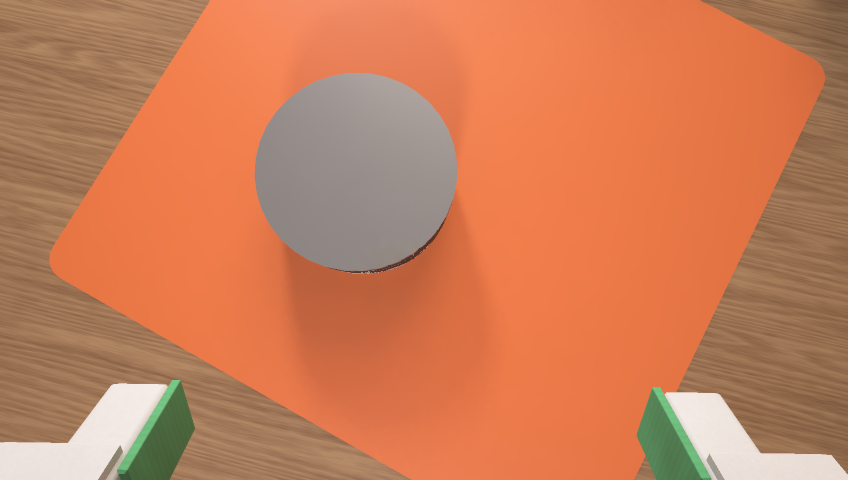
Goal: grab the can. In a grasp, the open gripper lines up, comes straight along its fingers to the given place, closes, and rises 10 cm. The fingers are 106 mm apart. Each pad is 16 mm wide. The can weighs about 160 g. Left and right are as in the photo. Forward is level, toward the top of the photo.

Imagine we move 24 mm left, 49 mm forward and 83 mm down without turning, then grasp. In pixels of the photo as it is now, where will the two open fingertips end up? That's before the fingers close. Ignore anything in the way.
(230, 235) and (488, 239)

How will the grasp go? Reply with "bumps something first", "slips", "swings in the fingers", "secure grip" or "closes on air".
slips
